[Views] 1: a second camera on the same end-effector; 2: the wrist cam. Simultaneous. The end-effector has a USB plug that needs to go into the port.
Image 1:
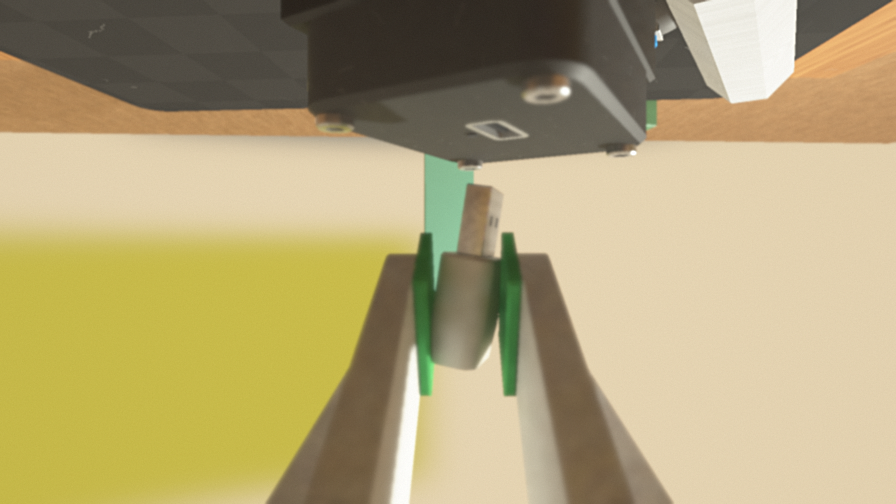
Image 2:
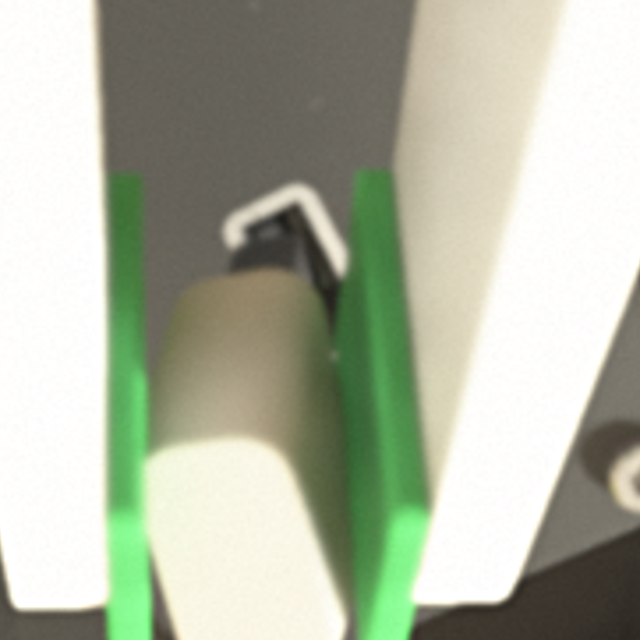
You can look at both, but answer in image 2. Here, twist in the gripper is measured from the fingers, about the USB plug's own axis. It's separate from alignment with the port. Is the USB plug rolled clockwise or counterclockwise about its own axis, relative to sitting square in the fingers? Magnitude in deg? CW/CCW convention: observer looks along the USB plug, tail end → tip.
counterclockwise, 14 deg
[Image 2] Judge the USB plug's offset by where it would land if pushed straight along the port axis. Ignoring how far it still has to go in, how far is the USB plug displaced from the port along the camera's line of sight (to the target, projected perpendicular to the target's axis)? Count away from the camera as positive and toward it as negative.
-3 mm
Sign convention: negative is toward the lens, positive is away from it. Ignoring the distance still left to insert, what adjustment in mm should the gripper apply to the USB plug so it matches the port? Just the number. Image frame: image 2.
3
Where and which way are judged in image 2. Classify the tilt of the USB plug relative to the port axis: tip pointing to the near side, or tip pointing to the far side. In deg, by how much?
0 deg
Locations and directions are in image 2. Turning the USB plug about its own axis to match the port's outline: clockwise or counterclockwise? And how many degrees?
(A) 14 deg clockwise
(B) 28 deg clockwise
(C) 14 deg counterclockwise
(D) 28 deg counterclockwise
C
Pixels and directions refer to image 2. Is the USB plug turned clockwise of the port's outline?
Yes.
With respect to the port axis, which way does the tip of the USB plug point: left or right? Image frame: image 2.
right
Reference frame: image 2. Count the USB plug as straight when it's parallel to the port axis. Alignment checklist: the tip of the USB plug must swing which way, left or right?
left
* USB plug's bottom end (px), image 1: (486, 188)
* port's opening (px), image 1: (498, 130)
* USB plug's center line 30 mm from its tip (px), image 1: (461, 353)
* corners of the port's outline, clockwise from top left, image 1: (470, 125), (496, 121), (523, 135), (499, 138)
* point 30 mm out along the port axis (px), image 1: (498, 295)
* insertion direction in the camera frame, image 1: [0.00, -1.00, 0.00]
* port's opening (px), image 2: (306, 282)
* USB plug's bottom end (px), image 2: (286, 315)
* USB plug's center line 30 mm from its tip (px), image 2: (238, 562)
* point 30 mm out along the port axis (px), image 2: (346, 485)
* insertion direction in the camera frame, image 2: [-0.01, -0.46, 0.89]
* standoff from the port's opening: 11 mm
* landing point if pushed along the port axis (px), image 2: (275, 254)
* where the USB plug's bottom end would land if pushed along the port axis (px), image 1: (486, 128)
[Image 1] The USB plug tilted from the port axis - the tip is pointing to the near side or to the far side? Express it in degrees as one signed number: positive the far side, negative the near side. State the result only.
-1
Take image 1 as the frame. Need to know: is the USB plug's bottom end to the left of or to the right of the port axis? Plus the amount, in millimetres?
left, 2 mm
